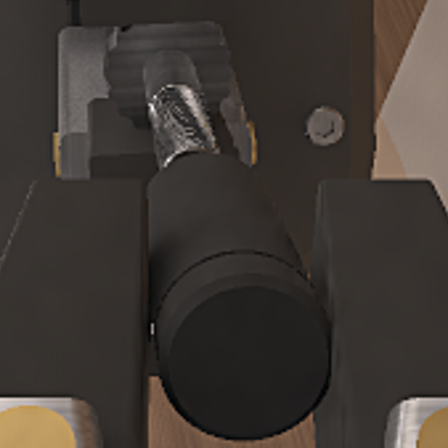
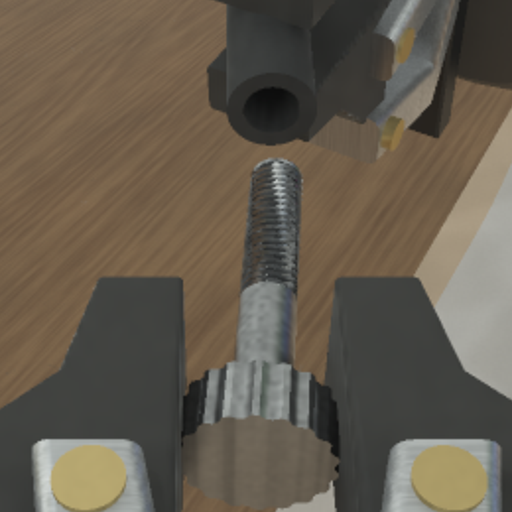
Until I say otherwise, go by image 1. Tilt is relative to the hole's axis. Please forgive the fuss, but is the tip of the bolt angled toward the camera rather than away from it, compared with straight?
No

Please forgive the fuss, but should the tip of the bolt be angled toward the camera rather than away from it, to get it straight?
Yes
